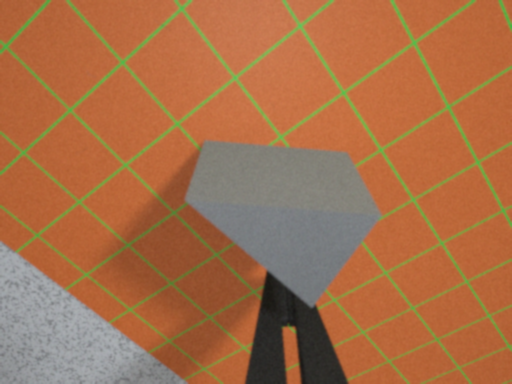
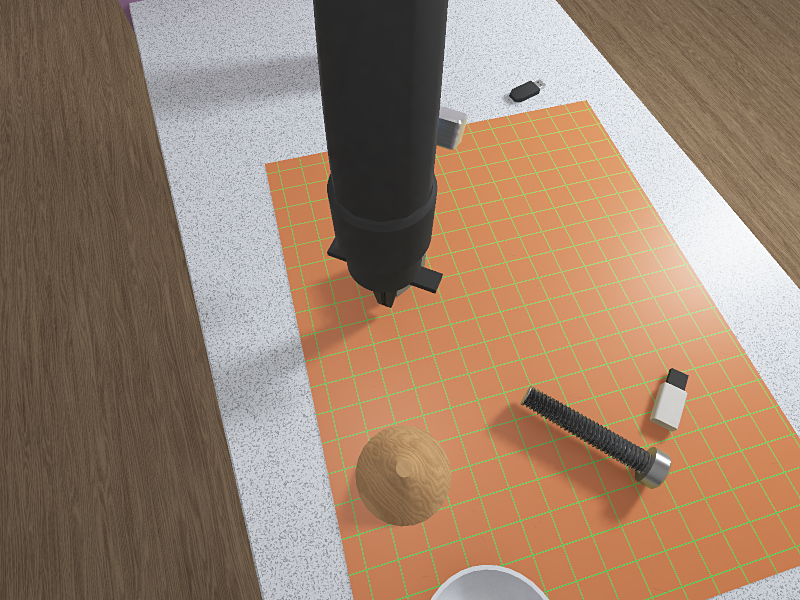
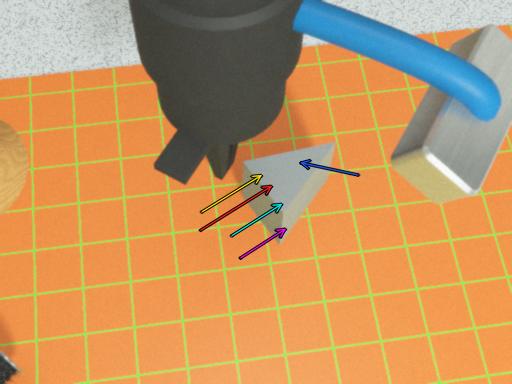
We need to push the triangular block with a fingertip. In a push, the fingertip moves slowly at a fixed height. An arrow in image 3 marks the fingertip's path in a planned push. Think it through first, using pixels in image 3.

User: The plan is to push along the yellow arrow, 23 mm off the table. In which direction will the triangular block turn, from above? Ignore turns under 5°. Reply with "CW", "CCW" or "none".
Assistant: Center of mass: (285, 189)
Path: (201, 212) to (260, 175)
Looking along the push, its line passes 14 mm left of the center of mass.
Pushing on the left turns it clockwise.
Answer: CW
